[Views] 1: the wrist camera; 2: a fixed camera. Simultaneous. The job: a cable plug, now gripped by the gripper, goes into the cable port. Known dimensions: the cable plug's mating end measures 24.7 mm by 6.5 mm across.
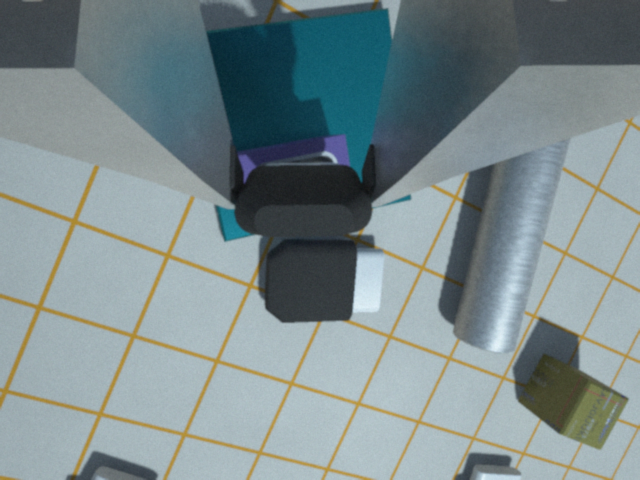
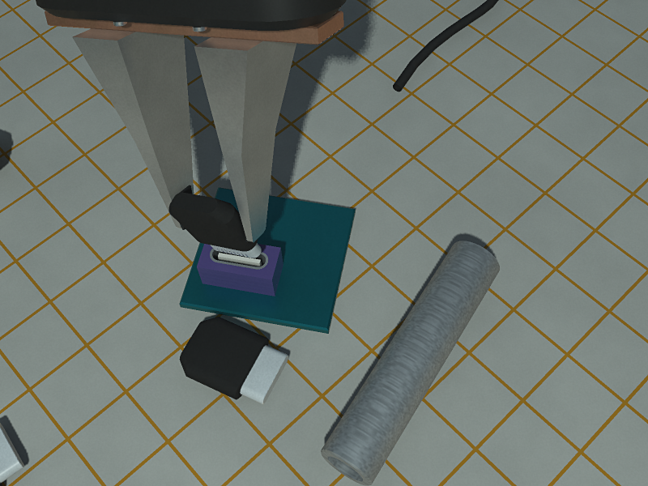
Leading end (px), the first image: x=302, y=173
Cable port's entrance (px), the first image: x=296, y=171
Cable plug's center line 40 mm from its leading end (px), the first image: x=303, y=216
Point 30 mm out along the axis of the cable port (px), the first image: x=322, y=179
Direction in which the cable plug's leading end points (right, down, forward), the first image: [-0.04, -0.36, 0.93]
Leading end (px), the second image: x=237, y=248
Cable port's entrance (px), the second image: x=238, y=257
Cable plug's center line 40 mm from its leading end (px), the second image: x=197, y=206
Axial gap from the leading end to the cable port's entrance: 8 mm
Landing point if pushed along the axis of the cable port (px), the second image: x=239, y=257
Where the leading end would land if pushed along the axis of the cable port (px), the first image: x=296, y=171

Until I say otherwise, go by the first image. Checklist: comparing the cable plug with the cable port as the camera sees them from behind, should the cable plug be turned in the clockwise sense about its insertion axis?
No

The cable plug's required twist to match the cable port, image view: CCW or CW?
CCW

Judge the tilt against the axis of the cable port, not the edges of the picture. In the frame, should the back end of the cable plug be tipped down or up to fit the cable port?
up

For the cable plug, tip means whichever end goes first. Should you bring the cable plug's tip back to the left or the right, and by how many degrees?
The left, 13°

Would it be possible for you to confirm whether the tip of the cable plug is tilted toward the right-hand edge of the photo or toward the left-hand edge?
It is tilted toward the right-hand edge.

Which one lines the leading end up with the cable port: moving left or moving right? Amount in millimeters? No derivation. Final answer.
0 mm
